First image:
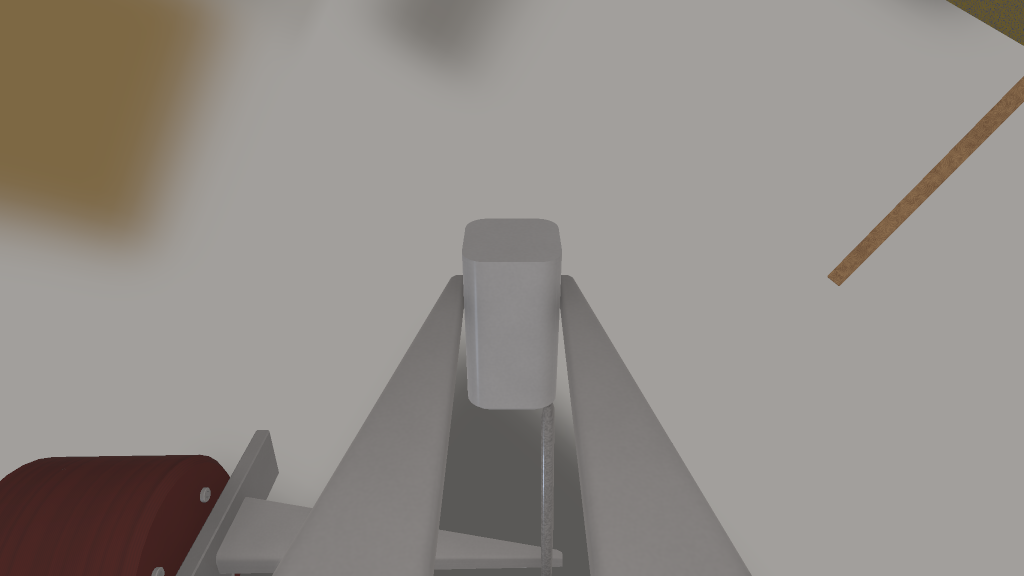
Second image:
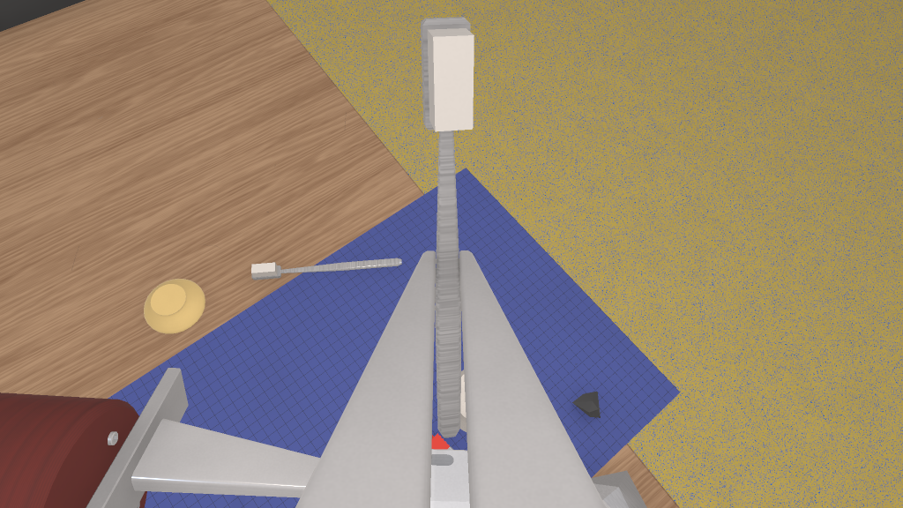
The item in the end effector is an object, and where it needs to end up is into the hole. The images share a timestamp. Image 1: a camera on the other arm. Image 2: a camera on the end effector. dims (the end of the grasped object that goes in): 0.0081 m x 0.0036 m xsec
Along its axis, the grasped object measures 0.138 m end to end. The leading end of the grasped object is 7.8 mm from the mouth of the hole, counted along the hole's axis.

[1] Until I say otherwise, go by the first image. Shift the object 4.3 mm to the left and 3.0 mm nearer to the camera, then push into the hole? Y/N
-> No. Tilt the object's rear end 3° further from the camera, pivoting on its leading end. Roll it 9° clockwise, as seen from its rear end. Then make that move, and slide it straight in.
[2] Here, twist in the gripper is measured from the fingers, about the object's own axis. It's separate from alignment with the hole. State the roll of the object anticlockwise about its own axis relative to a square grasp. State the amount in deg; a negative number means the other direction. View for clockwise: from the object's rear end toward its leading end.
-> 9
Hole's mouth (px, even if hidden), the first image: [533, 387]
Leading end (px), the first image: [547, 402]
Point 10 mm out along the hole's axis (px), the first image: [532, 414]
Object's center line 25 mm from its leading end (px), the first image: [547, 468]
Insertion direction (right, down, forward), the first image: [0.00, -0.87, -0.49]
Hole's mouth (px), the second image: [440, 459]
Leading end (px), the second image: [449, 435]
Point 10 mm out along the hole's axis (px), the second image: [441, 440]
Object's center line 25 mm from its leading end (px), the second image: [448, 382]
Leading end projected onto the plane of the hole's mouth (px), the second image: [448, 449]
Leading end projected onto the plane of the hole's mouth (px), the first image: [548, 381]
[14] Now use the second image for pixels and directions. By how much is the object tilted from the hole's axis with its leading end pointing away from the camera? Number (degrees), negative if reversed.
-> -1
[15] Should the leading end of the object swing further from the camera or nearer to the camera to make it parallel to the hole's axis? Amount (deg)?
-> 1° further
